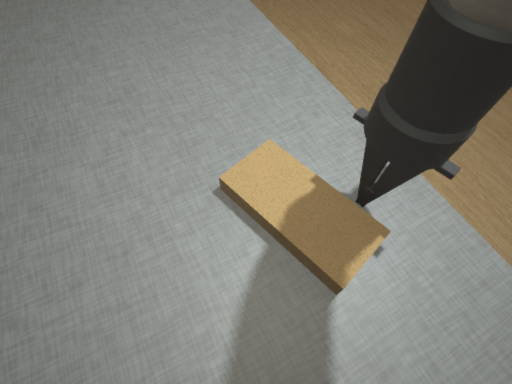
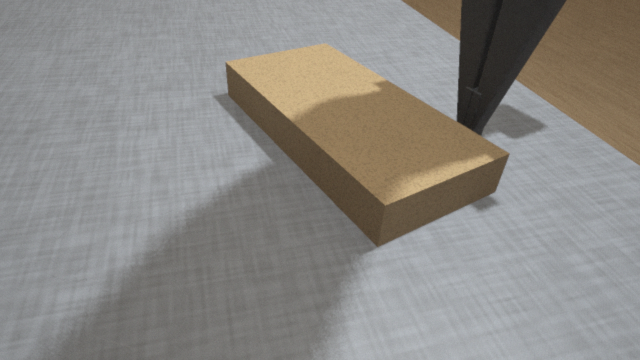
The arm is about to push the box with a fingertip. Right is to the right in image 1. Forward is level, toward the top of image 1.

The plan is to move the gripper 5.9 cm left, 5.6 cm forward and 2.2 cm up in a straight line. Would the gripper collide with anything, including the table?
No.
